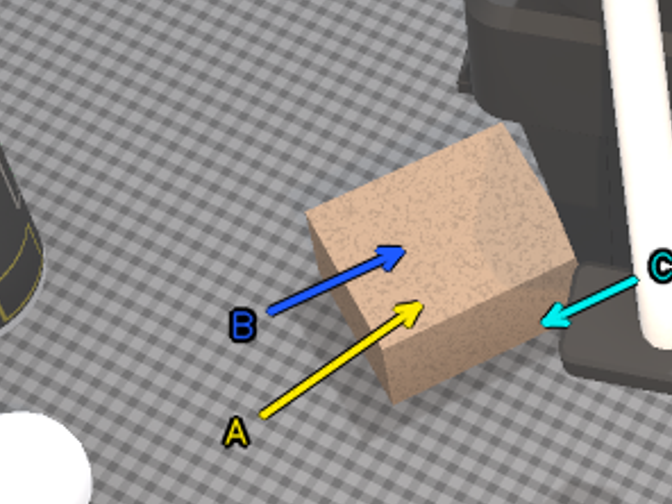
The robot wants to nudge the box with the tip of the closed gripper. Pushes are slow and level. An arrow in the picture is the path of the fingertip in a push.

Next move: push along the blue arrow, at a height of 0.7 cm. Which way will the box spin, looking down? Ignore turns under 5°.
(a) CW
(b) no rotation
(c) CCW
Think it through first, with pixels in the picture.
The push goes from (270, 311) to (399, 251).
In the picture, it goes mostly right.
The center of mass is at (447, 262). Projected to the push's height, it's at (450, 283).
The push's line passes above the center of mass.
Pushing right, above the center of mass, turns it clockwise.
Answer: a
